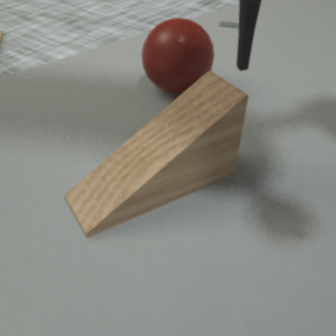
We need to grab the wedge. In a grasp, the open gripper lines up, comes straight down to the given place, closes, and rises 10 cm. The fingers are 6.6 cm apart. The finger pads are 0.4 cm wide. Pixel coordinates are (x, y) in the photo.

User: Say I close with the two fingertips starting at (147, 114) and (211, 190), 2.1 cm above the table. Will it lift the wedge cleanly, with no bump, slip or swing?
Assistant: Yes
